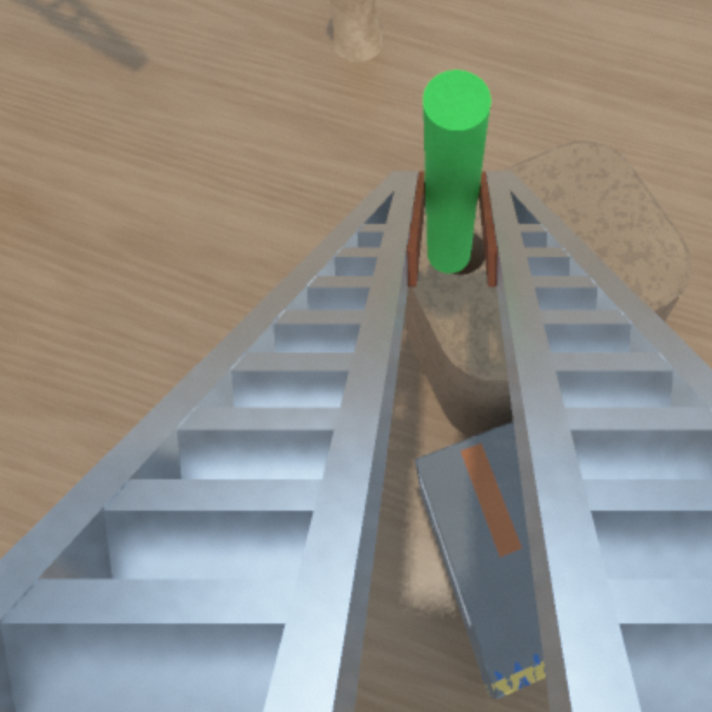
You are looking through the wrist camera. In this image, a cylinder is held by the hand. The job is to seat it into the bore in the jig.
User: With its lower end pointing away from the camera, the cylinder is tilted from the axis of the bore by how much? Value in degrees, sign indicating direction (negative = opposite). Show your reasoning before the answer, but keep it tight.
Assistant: If it were straight, the cylinder would be seen about 26° from end-on
It's seen about 17° from end-on
Its back end leans 26 - 17 = 9° toward the camera, so its lower end points away from the camera
So: 9
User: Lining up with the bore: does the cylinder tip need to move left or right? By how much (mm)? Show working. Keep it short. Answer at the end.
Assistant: Lower end at (448, 252), bore at (460, 250)
Gap along the axis ≈ 10.5 mm
Pushed straight in, it lands at (448, 275)
Its miss has a component of 11.9 px left
Scale that way ≈ 4.86 px/mm
Offset = 11.9 / 4.86 = 2.4 mm
So: Right, 2.4 mm
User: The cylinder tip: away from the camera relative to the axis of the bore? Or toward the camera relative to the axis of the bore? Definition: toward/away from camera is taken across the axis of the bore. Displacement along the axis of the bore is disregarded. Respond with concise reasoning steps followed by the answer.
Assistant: Lower end at (448, 252), bore at (460, 250)
Gap along the axis ≈ 10.5 mm
Pushed straight in, it lands at (448, 275)
Its miss has a component of 24.3 px toward the camera
Scale that way ≈ 4.42 px/mm
Offset = 24.3 / 4.42 = 5.5 mm
So: Toward
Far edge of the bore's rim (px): (461, 228)
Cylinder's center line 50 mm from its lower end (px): (454, 144)
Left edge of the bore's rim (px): (435, 250)
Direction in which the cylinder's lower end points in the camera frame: [-0.02, 0.39, 0.92]
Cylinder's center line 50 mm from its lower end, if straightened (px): (447, 96)
